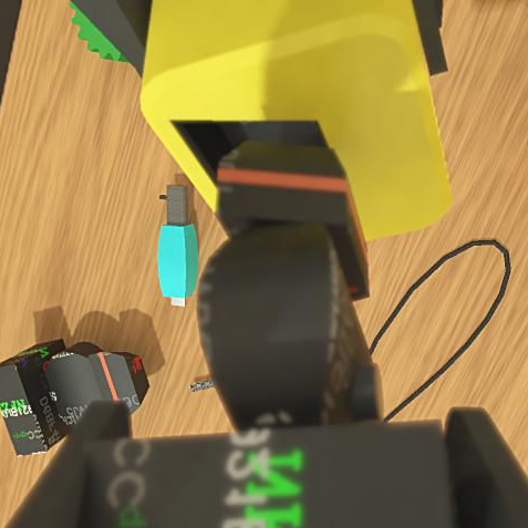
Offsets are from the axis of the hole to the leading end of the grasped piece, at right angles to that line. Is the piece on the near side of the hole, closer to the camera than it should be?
Yes
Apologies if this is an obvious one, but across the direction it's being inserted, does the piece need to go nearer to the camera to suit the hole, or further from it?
further
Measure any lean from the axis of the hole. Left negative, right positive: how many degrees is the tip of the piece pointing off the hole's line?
3°
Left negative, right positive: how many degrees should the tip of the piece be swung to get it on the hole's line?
-3°
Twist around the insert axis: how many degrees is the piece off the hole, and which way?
5°, clockwise
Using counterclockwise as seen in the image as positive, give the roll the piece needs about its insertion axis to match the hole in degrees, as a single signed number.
5
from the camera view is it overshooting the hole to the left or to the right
to the right
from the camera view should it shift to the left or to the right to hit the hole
to the left
